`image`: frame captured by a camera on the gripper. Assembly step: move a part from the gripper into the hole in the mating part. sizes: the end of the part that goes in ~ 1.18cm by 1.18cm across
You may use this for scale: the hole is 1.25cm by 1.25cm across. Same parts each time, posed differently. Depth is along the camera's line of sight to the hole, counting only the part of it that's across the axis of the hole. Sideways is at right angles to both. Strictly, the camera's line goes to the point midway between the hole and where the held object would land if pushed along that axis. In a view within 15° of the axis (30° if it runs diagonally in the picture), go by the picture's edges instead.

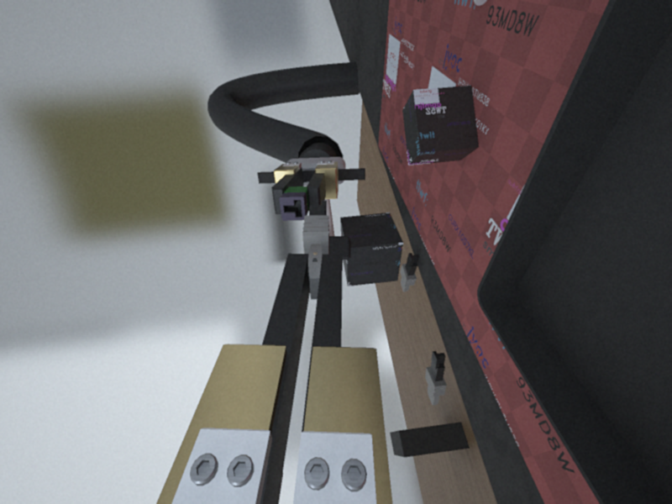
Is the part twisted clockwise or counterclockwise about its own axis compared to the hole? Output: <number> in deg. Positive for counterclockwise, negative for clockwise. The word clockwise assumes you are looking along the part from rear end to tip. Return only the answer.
-3
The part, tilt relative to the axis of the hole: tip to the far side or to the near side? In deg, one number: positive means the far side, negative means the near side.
-7
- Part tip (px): [318, 207]
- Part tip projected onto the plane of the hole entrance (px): [318, 206]

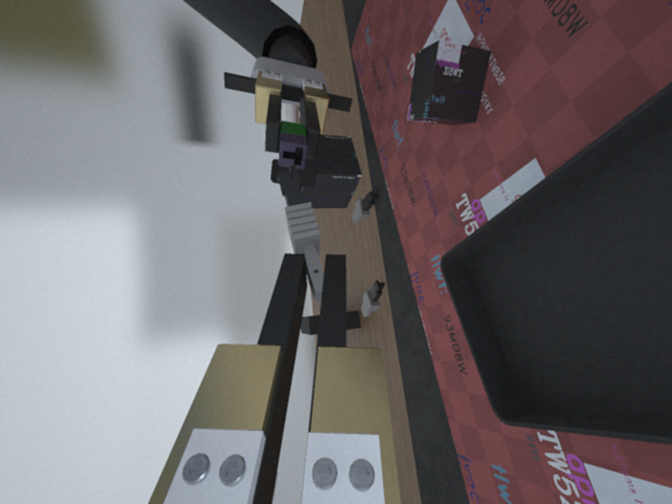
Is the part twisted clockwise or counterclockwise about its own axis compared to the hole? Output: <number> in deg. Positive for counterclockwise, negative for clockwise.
12
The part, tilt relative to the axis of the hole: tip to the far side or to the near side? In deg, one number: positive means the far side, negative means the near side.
-12
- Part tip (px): [286, 173]
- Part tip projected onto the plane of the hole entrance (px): [286, 158]

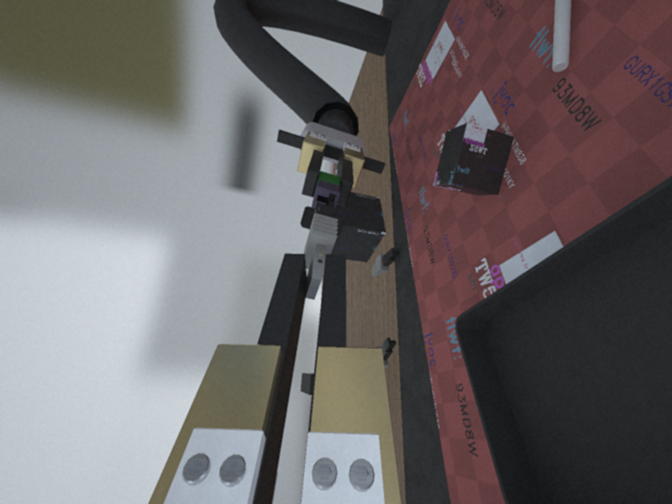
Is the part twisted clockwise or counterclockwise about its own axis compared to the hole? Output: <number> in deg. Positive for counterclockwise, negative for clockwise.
0
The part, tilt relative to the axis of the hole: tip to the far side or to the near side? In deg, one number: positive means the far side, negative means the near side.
0
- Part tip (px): [324, 207]
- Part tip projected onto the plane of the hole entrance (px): [325, 200]
